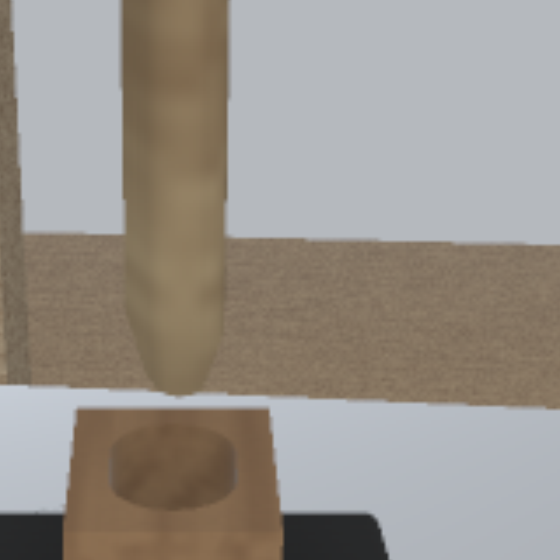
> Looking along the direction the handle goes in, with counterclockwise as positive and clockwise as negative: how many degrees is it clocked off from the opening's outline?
22°
